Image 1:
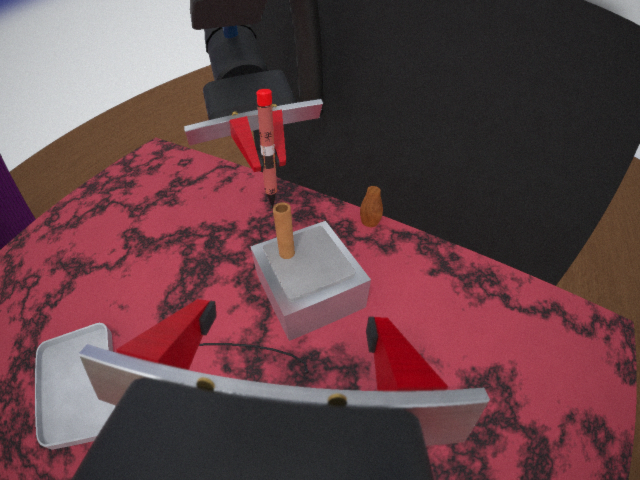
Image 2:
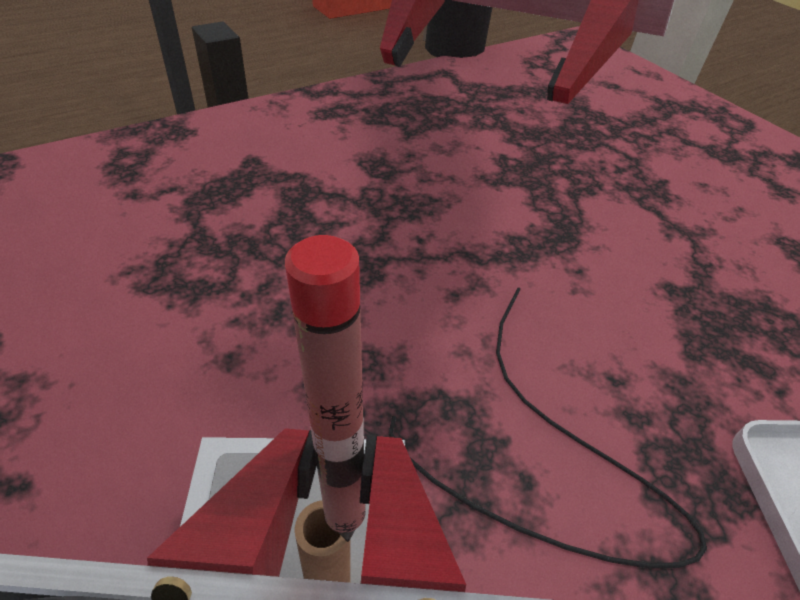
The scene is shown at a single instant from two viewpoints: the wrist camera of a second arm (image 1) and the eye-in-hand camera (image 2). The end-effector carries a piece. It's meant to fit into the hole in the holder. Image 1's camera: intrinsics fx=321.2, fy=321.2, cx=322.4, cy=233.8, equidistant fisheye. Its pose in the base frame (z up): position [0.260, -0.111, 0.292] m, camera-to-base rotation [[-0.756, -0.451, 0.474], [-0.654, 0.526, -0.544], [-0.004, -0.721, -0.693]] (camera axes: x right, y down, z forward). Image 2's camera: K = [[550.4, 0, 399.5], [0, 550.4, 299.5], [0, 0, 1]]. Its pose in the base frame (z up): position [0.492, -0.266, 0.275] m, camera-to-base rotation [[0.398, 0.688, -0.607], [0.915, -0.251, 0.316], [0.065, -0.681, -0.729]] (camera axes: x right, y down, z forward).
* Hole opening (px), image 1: x=281, y=208
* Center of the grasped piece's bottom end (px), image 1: x=272, y=208
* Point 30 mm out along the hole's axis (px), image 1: x=278, y=180
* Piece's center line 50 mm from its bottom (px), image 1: x=268, y=159
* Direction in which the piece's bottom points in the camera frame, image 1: [-0.03, 0.72, 0.69]
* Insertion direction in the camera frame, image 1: [0.00, 0.72, 0.69]
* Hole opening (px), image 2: x=322, y=527
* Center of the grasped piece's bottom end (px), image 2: x=347, y=540
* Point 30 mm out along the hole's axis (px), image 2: x=318, y=481
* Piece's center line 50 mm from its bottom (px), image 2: x=339, y=453
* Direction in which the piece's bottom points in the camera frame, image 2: [-0.03, 0.69, 0.72]
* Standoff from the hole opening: 0.2 mm
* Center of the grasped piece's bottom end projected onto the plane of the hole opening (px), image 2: x=347, y=540
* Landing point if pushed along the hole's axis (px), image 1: x=272, y=208
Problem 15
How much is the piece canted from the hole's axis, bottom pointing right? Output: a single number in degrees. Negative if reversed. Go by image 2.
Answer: 1.7
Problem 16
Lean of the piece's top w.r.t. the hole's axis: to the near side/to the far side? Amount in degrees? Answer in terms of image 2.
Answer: Far side, 1.1°
